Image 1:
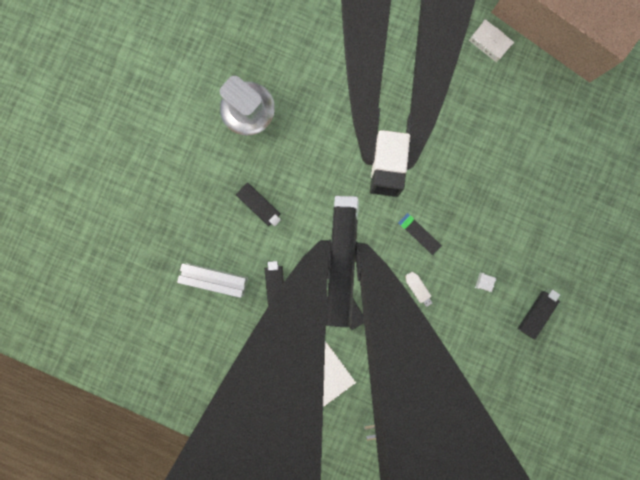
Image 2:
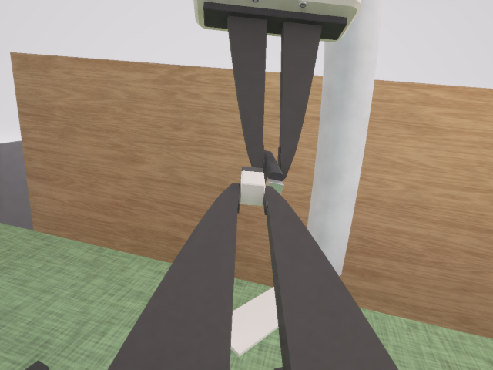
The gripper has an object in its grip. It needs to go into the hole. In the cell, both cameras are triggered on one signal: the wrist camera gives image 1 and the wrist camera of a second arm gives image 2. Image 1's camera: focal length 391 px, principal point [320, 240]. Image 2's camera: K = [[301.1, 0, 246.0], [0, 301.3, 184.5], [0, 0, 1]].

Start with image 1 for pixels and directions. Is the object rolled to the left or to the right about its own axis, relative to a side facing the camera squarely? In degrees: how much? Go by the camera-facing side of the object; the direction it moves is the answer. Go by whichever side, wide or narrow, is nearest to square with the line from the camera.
6 deg left

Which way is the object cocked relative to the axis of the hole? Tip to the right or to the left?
Left

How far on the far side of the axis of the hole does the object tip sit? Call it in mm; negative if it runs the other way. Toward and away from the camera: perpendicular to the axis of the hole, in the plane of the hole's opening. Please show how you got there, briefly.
Image 1: tip at [347, 199], hole at [386, 191]
Image 2: tip at [274, 190], hole at [251, 176]
Let g be the gap along the axis, d the offset away from image 1's camera, and s the offset to the right in image 1
s ≈ -16.2 mm
In image 1 it looks 4.7 mm out along the axis: 0.95 g + 0.31 d + 0.02 s = 4.7
In image 2 it looks -9.0 mm out along the axis: 0.41 g - 0.89 d + 0.2 s = -9.0
Solving: g = 2.8 mm, d = 7.7 mm
So: 7.7

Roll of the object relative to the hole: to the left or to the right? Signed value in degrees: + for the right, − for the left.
-10

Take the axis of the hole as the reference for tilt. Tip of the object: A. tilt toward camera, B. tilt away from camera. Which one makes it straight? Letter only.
B

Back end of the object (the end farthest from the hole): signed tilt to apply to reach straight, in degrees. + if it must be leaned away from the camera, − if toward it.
-3°

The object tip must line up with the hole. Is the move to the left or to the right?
Right

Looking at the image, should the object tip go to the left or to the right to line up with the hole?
Right

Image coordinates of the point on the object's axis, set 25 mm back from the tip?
[343, 255]

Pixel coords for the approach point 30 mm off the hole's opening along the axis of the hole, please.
[378, 262]

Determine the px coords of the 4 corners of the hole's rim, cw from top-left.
[376, 186], [400, 189], [395, 196], [372, 193]

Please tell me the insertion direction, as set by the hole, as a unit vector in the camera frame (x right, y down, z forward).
[0.13, -0.98, 0.18]

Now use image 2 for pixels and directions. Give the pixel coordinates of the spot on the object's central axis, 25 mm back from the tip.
[269, 175]

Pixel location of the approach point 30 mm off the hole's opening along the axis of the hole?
[250, 159]

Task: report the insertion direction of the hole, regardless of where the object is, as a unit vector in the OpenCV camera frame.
[0.00, 0.43, -0.90]

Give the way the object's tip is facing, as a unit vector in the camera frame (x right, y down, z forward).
[0.06, 0.39, -0.92]

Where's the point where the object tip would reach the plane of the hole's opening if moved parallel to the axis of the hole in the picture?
[274, 192]

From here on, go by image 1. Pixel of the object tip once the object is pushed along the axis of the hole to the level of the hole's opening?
[348, 193]

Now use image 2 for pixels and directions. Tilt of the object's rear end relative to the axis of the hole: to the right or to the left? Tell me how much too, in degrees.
4 deg left

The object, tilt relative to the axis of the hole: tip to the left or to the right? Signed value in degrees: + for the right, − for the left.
4
